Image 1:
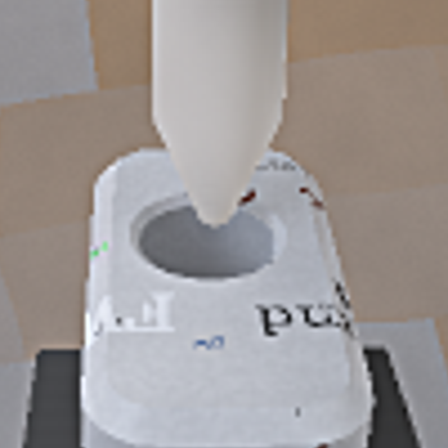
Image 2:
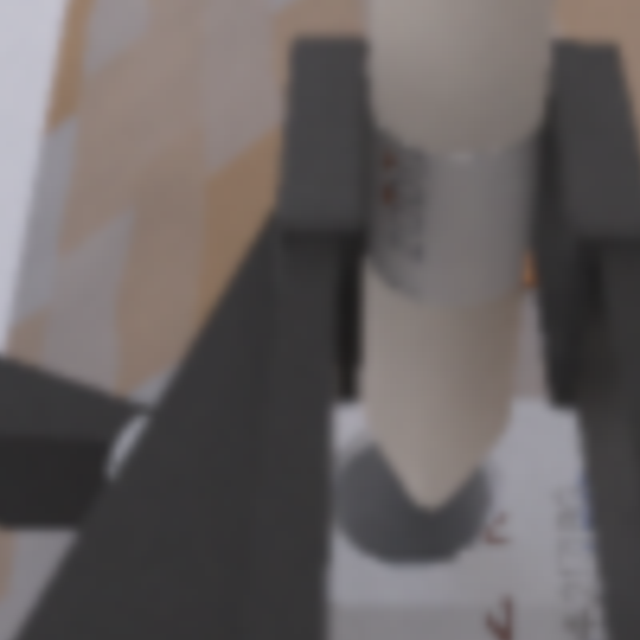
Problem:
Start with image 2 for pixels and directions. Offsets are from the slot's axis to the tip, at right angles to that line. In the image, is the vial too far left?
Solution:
No
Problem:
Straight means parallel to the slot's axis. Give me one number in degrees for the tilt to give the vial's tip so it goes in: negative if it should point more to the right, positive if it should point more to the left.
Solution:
-5°
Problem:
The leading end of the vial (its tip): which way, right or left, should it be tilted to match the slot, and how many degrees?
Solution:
Right, 5°
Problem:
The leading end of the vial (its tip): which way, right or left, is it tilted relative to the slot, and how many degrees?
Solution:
Left, 5°
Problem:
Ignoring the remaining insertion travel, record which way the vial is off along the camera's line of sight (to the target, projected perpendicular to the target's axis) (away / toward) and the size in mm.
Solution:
Toward, 0.9 mm
